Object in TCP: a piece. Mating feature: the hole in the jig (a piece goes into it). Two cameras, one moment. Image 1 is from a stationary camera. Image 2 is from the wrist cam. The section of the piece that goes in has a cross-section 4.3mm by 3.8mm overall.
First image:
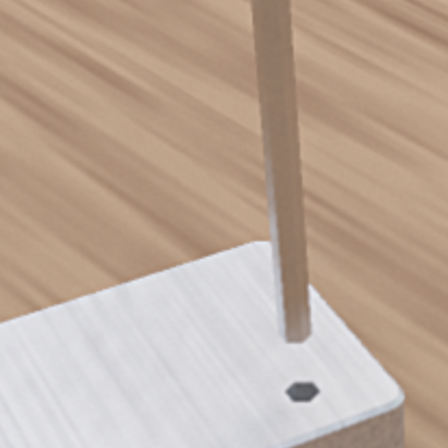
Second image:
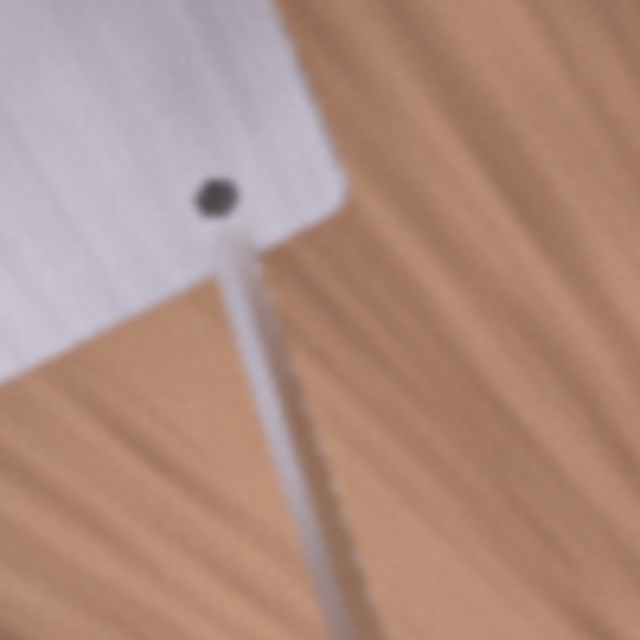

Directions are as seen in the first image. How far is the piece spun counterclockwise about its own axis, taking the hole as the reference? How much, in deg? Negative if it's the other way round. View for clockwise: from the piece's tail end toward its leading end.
0

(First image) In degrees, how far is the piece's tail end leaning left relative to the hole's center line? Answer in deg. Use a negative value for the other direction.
0

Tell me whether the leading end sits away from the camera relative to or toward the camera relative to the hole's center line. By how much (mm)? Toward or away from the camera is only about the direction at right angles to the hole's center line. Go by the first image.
Away, 1.1 mm
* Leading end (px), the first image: (295, 335)
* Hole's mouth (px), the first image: (302, 391)
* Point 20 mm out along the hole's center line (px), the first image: (294, 267)
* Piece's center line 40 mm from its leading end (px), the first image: (274, 59)
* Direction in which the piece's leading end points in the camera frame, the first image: [0.03, 0.77, 0.64]
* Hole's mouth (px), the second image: (217, 198)
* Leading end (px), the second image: (231, 244)
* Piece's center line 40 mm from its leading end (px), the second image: (334, 565)
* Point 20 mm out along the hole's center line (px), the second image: (262, 334)
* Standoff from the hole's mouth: 8.5 mm
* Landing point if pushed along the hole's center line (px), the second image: (212, 188)
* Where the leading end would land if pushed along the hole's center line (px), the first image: (299, 386)

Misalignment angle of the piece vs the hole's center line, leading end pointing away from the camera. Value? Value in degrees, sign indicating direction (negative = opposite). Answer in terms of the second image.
0

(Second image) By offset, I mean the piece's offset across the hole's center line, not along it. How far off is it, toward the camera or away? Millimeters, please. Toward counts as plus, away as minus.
+1.2 mm

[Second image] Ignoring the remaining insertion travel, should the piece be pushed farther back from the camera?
Yes.
